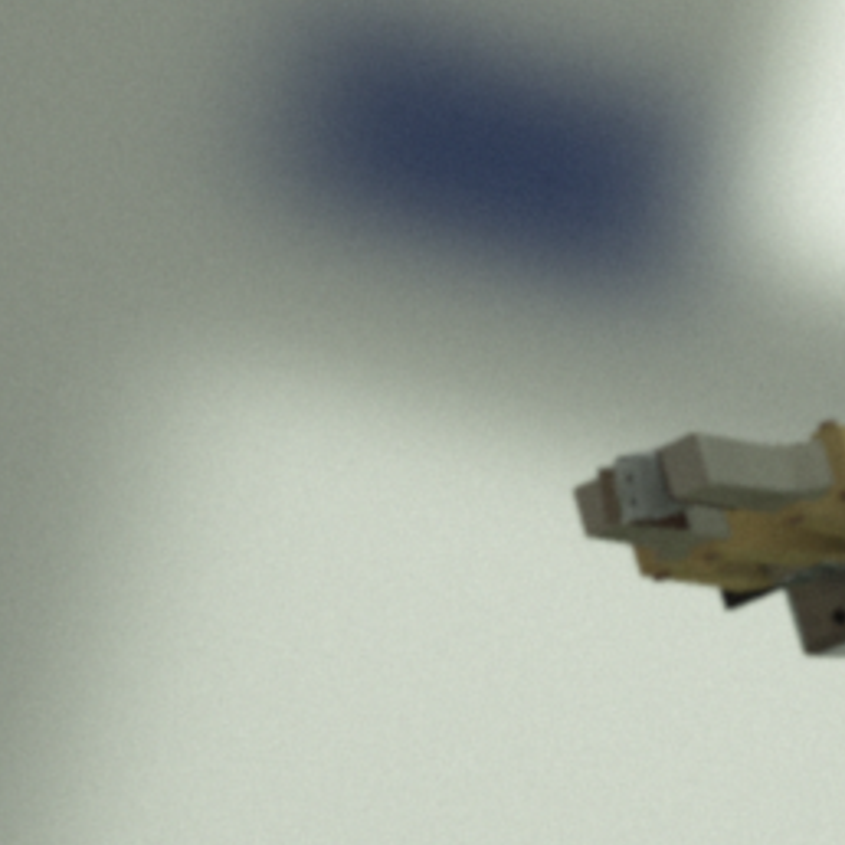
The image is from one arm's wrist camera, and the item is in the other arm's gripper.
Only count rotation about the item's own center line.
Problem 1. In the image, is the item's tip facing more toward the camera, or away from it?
toward
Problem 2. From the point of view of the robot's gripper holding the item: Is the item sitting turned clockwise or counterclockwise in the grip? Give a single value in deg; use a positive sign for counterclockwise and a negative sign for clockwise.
+17
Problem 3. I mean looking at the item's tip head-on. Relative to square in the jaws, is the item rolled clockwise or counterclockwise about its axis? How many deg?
clockwise, 17 degrees
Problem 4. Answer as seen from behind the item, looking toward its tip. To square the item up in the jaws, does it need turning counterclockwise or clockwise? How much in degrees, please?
clockwise, 17 degrees
